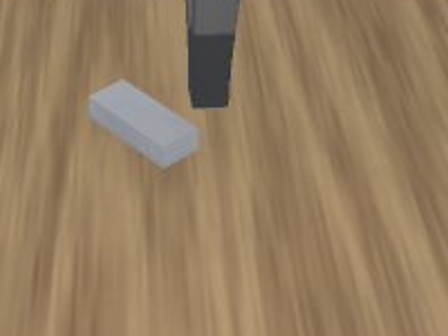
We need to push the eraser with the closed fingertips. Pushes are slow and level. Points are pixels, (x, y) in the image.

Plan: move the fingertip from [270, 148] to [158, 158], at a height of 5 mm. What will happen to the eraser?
It slides, and turns clockwise by about 25° (seen from above).
